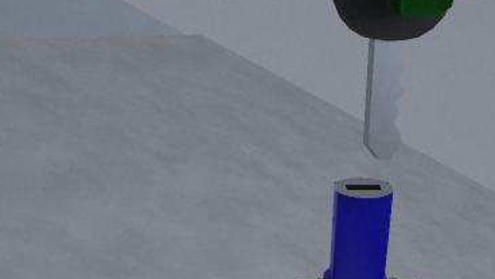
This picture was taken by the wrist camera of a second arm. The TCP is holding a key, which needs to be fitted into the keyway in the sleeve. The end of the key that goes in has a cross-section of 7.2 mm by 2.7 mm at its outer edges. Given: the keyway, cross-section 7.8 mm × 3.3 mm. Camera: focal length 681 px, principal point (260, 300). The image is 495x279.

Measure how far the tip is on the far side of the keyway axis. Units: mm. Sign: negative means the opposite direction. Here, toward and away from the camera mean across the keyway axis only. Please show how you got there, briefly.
Tip at (381, 158), keyway at (363, 187)
Gap along the axis ≈ 12.0 mm
Pushed straight in, it lands at (376, 215)
Its miss has a component of 26.6 px nearer to the camera
Scale that way ≈ 1.69 px/mm
Offset = 26.6 / 1.69 = 15.7 mm
Answer: -15.7
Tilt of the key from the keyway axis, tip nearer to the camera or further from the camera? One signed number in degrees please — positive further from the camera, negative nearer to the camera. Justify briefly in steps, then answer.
If it were straight, the key would be seen about 72° from end-on
It's seen about 77° from end-on
Its tail end leans 77 - 72 = 5° further from the camera, so its tip points nearer to the camera
Answer: -5
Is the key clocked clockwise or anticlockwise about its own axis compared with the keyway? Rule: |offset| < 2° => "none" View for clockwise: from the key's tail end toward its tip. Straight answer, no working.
anticlockwise
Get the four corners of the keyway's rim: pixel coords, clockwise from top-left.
(345, 185), (379, 185), (381, 190), (346, 190)
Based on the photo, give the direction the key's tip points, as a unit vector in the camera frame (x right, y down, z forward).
[0.00, 0.91, 0.42]
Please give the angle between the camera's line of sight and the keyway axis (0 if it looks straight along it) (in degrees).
70°
